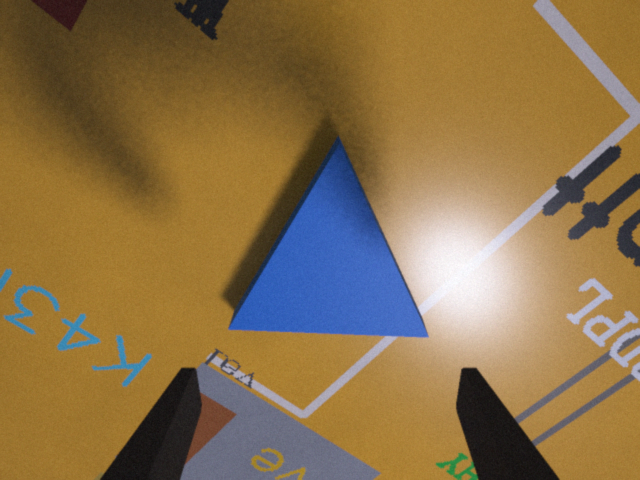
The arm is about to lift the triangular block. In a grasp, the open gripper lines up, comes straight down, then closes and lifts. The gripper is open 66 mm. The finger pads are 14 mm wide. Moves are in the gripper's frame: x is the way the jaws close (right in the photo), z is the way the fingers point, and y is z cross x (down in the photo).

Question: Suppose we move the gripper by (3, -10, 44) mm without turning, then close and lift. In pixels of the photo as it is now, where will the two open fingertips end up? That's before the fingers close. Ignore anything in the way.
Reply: (237, 270) and (435, 269)

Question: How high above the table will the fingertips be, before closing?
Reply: 13 mm

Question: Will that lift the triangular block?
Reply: No.

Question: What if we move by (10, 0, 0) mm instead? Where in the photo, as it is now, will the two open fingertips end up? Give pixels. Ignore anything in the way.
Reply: (239, 386) and (500, 386)

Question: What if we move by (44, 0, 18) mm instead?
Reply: (366, 343) and (596, 342)

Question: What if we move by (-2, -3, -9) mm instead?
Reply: (179, 404) and (463, 404)

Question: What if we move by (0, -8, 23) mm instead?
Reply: (216, 310) and (440, 309)
